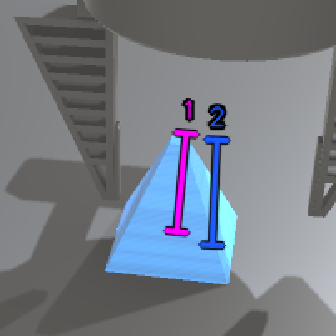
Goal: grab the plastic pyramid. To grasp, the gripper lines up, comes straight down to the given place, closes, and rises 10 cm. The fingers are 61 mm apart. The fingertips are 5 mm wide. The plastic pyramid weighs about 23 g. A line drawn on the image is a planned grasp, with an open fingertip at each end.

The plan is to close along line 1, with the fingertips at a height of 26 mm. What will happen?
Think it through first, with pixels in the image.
Open fingertips: [176, 231] and [186, 133]
Way in: clear.
The fingers overlap it by 14 mm from their tips.
Width at the pads: 16 mm
Once gripped, the pads press on it about 25° from head-on.
Weight: about 23 g
Center of mass: [174, 215], 2 mm horizontally from the middle of where it's gripped
The pads can hold that.
Answer: It's held firmly, and lifts cleanly.
